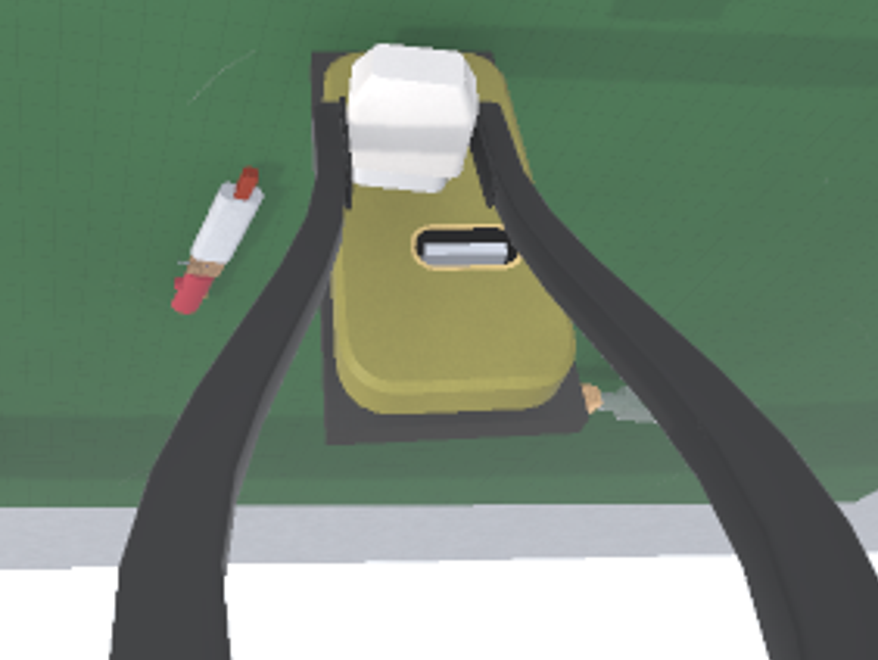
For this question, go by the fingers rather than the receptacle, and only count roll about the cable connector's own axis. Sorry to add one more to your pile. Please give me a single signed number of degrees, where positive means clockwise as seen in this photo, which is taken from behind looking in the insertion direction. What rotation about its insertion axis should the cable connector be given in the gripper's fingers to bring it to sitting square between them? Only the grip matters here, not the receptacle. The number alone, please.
-8
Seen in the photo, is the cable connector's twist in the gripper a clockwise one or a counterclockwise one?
It's a clockwise twist.
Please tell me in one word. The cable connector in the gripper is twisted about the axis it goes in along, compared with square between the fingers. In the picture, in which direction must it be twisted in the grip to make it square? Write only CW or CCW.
CCW
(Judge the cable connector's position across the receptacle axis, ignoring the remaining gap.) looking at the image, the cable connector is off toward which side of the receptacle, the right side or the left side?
the left side
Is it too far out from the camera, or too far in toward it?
Too far out from the camera, 7.4 mm.
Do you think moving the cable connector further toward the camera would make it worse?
No
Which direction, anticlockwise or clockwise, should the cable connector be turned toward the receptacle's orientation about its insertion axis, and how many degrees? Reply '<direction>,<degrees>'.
anticlockwise,8
